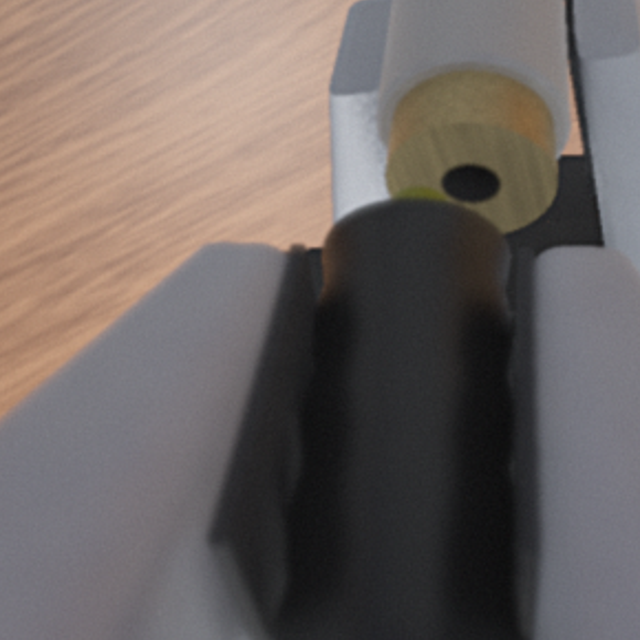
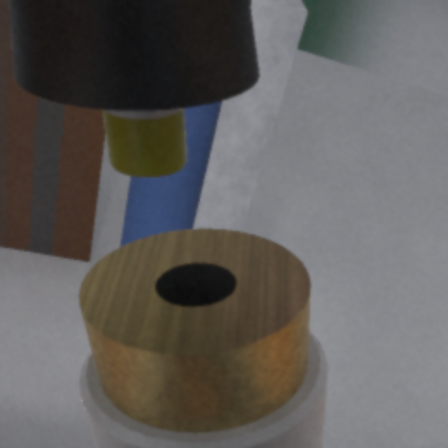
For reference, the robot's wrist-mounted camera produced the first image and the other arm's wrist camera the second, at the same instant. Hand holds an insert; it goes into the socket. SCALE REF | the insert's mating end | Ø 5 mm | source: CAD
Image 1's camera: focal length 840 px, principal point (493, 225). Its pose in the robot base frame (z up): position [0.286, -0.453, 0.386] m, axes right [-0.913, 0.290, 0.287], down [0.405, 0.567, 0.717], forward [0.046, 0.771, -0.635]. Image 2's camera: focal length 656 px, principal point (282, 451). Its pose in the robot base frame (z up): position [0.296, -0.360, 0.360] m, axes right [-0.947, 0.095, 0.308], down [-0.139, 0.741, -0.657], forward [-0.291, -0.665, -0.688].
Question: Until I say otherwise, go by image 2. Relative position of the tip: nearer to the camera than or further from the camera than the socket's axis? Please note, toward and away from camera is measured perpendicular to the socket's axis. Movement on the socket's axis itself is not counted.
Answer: further

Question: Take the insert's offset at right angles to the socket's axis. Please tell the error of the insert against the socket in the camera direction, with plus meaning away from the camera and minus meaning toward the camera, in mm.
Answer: +5.3 mm

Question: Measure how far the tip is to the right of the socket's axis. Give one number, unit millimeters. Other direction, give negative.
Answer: -2.1

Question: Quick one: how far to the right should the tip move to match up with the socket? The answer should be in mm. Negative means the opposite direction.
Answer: 2.1

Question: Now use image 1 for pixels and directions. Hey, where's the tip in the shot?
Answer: (419, 205)

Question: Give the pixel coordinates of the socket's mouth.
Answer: (471, 184)

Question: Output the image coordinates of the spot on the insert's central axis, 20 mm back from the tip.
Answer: (408, 434)

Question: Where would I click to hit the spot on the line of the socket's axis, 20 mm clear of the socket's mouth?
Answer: (462, 386)

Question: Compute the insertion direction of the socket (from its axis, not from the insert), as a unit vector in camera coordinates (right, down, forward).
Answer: [0.02, -0.79, 0.62]

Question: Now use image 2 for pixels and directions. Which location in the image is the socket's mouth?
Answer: (196, 283)

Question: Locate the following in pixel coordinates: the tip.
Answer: (148, 162)

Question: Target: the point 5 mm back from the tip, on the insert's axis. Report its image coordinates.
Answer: (140, 78)

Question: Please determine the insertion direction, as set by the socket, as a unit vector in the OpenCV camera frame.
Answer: [0.00, 0.69, 0.72]

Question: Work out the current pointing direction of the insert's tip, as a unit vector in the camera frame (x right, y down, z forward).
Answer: [-0.04, 0.71, 0.71]

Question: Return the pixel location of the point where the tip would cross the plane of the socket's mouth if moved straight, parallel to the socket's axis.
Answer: (161, 247)

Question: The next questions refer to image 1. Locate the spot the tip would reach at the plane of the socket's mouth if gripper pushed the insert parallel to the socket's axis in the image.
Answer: (424, 151)

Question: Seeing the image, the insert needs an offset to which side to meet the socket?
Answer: The right

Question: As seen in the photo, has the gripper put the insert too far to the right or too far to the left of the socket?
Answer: It has put it too far to the left.
